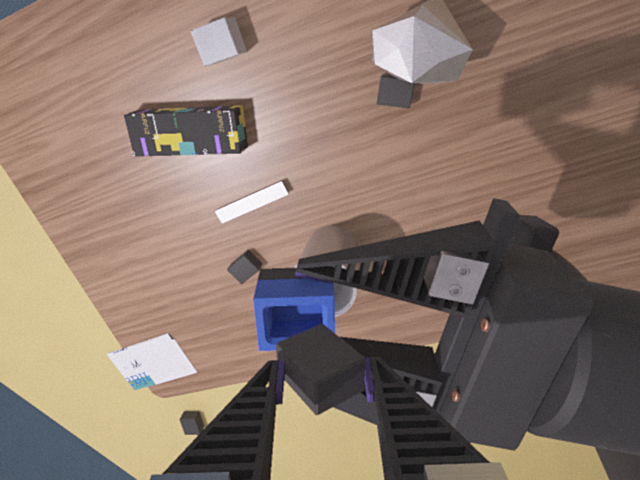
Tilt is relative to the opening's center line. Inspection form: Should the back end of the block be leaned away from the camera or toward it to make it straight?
The back end should be leaned 3° away from the camera.

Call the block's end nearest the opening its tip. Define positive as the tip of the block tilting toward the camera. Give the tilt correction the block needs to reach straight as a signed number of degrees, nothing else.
3

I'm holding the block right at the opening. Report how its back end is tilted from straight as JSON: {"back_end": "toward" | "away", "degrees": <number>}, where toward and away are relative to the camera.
{"back_end": "toward", "degrees": 3}

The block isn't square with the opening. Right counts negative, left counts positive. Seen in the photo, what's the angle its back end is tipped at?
-33°

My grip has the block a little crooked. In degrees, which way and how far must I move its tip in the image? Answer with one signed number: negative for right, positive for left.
-33°

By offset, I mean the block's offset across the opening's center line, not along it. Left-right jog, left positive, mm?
2.2 mm
